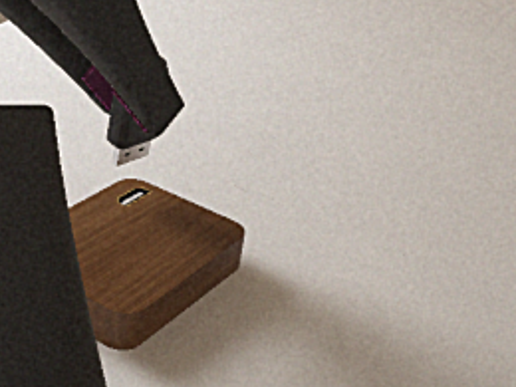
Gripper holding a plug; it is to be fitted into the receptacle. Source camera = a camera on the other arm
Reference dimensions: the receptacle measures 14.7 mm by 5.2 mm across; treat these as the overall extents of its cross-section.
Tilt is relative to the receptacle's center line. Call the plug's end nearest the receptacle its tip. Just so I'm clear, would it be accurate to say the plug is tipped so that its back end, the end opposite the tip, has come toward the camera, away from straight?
Yes
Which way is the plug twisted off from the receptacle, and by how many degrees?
Clockwise, 14°
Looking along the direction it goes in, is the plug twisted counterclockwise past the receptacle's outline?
No.
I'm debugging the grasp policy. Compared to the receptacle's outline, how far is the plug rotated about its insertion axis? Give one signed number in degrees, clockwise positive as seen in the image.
14°
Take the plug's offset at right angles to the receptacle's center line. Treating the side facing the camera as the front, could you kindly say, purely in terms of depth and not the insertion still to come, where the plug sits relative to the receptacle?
Behind it
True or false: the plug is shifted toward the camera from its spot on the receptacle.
False
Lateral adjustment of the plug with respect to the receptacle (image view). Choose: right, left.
Right
